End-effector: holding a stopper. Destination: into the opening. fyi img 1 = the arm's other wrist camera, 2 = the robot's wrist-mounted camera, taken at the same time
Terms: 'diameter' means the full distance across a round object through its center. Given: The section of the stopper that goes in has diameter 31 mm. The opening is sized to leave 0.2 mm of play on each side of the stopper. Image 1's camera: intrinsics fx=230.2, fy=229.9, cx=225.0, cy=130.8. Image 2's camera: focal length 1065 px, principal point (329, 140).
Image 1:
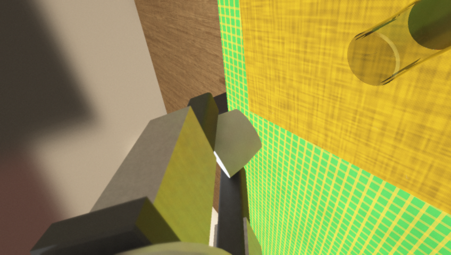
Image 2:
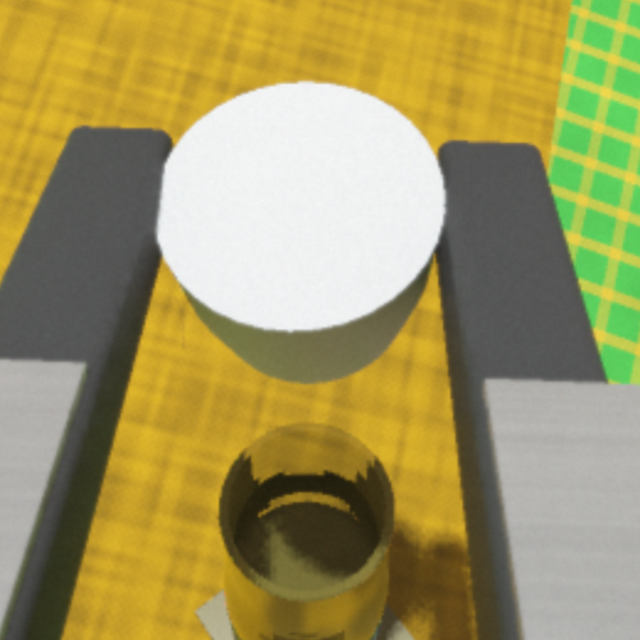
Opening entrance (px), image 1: (370, 60)
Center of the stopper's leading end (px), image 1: (247, 128)
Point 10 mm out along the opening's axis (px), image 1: (357, 67)
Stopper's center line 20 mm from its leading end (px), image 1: (217, 148)
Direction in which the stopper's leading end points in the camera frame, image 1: [0.83, -0.54, 0.16]
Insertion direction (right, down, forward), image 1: [0.86, -0.48, 0.17]
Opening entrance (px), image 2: (307, 507)
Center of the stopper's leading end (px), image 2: (311, 290)
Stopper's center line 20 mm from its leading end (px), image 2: (300, 211)
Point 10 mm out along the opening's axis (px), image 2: (307, 490)
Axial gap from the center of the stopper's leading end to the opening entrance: 89 mm
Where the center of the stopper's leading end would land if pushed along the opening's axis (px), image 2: (307, 501)
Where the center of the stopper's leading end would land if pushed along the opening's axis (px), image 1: (368, 59)
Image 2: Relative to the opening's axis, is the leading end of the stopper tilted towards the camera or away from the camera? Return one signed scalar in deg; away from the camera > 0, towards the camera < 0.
1
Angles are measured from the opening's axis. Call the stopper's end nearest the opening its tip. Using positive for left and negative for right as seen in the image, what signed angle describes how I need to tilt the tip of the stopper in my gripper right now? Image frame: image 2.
4°
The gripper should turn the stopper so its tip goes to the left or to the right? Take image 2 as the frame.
So the tip goes to the left.
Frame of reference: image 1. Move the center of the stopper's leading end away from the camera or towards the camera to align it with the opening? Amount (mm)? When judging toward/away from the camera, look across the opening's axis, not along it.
Towards, 1 mm
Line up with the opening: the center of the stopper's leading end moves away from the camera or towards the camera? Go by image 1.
Towards
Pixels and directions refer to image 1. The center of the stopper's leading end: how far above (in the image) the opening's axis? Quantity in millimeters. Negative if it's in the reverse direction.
1
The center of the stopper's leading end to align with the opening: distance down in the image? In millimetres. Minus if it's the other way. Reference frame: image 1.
1
